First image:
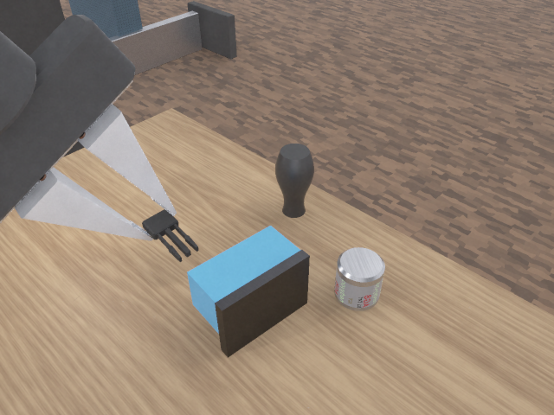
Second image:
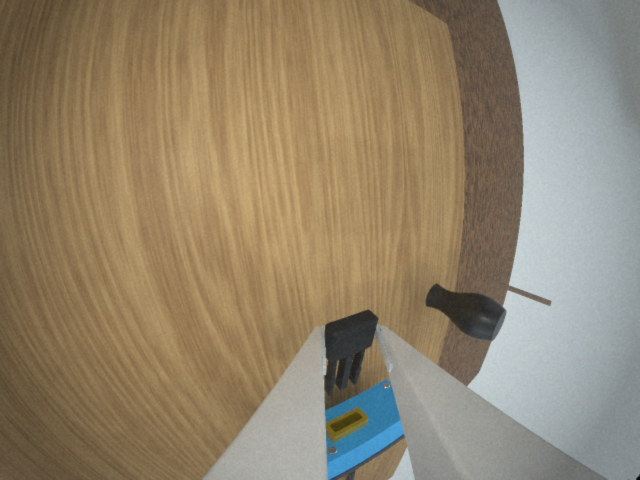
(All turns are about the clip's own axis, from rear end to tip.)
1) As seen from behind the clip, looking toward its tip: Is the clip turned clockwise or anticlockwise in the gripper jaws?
anticlockwise
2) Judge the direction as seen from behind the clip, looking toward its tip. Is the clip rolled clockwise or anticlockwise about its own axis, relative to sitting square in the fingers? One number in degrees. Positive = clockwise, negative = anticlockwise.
-28
